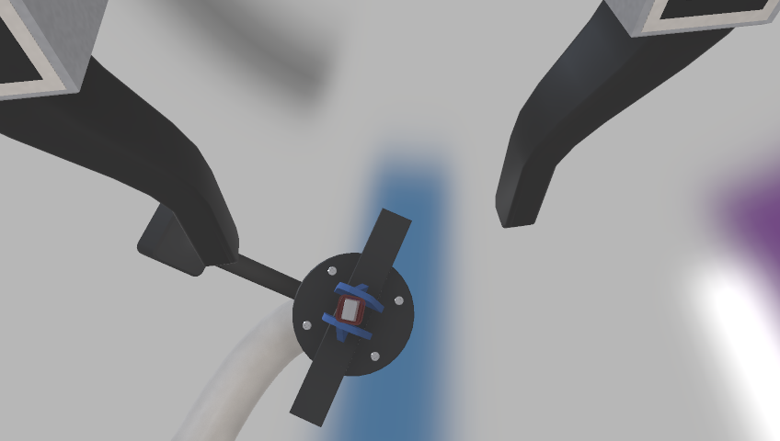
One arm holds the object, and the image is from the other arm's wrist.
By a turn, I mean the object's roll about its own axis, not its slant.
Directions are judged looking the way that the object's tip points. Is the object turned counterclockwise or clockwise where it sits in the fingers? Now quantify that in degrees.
clockwise, 12.1°
